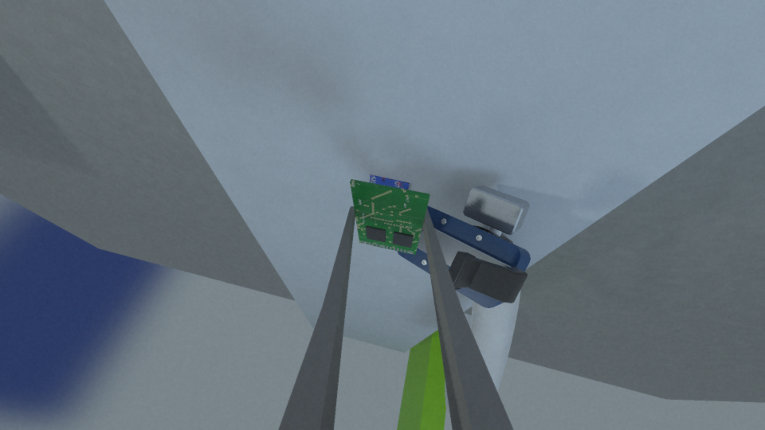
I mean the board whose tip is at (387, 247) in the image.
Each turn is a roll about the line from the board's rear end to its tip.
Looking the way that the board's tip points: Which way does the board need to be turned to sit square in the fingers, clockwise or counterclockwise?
counterclockwise
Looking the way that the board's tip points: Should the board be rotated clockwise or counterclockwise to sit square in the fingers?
counterclockwise
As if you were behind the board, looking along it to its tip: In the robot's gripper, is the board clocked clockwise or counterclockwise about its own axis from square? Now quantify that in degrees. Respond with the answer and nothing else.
clockwise, 13.2 deg
